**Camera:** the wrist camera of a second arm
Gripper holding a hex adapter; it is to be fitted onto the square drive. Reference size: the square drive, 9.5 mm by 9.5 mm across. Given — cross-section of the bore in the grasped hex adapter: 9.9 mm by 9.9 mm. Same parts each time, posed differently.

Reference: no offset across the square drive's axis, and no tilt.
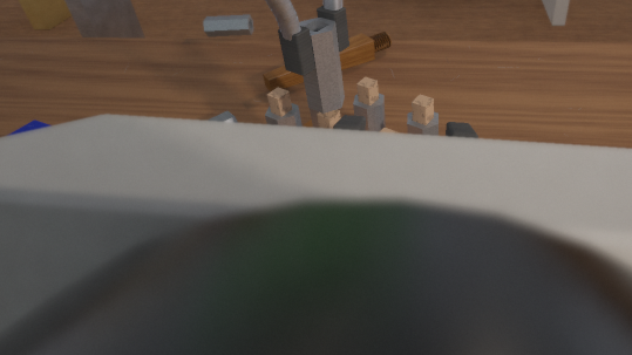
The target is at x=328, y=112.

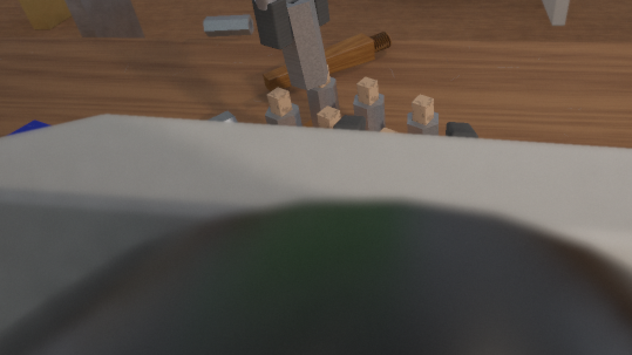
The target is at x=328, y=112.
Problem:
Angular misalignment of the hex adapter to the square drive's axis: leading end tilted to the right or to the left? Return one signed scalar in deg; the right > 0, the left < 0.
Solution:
3

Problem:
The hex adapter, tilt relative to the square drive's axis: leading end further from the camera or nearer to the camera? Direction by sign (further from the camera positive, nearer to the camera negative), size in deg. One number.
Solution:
2
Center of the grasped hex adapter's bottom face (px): x=310, y=79

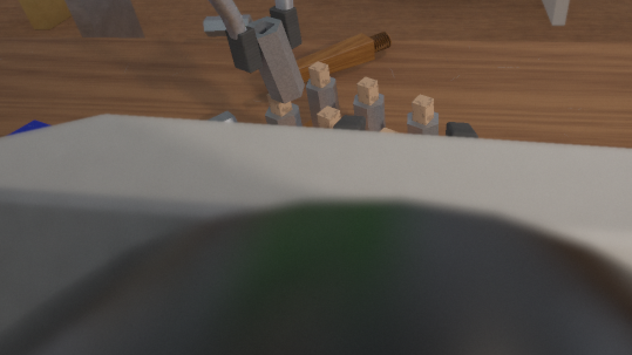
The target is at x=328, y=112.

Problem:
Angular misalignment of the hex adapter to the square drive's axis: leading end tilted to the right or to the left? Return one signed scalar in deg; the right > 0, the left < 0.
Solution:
8

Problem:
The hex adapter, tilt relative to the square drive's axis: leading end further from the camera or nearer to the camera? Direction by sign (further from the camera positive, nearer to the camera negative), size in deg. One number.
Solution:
7
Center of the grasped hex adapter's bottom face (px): x=288, y=92

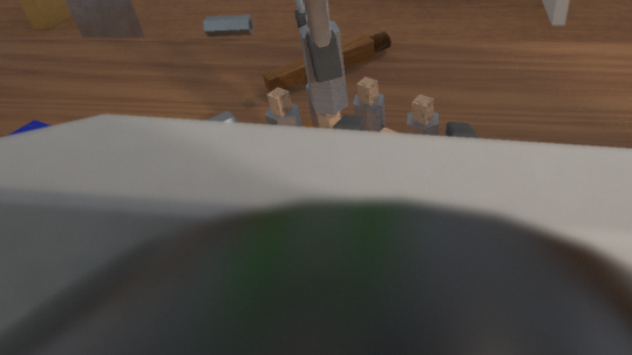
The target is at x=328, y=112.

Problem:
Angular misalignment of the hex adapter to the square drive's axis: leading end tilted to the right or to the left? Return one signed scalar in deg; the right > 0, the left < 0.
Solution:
0

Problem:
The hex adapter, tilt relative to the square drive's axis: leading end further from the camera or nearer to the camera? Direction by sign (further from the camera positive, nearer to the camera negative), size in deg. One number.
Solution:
3
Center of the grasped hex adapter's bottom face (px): x=329, y=104

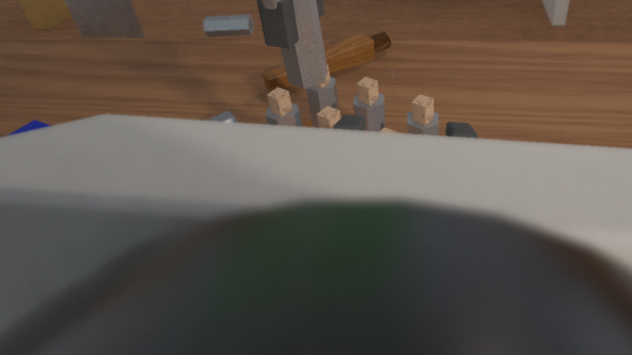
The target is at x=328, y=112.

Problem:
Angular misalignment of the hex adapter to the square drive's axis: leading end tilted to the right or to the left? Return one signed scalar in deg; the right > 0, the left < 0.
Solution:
1

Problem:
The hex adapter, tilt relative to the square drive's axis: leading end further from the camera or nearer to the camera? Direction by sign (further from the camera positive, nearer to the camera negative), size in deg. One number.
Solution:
2
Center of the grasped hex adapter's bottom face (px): x=308, y=77

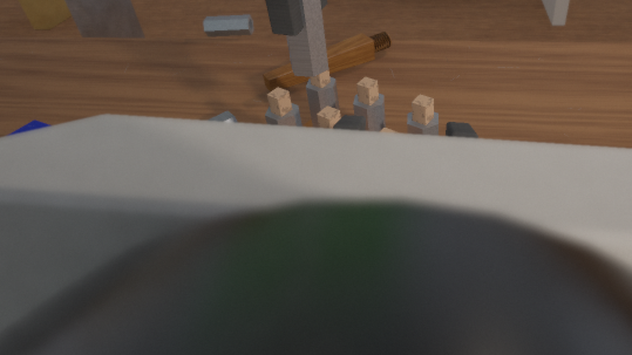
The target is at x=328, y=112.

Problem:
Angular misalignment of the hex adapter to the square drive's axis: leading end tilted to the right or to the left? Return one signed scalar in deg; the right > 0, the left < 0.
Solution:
-1

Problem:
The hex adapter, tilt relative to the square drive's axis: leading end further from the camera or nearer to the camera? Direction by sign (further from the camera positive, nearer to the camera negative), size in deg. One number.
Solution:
-2
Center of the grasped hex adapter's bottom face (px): x=310, y=68

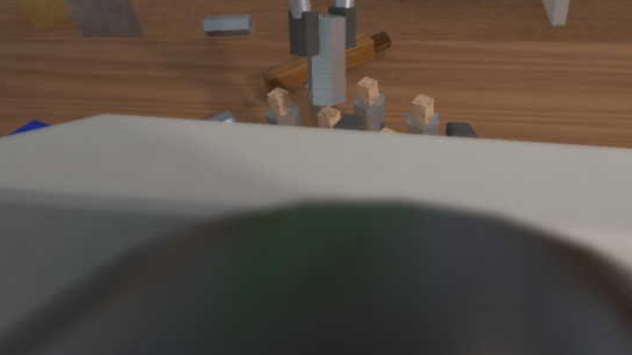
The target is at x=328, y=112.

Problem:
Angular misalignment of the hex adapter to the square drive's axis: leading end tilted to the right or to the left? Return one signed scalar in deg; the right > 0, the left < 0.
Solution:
-7

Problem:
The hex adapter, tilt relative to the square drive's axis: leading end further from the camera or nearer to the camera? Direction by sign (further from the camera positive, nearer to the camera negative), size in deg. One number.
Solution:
-17
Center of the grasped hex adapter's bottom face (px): x=326, y=101

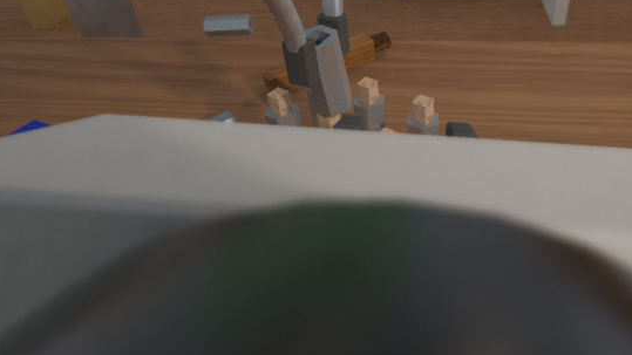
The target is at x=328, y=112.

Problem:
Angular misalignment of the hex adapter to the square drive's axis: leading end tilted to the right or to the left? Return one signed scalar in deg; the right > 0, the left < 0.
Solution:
5

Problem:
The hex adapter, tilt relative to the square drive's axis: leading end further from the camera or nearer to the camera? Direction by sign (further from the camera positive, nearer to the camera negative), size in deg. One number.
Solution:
9
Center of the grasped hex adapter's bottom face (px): x=334, y=104
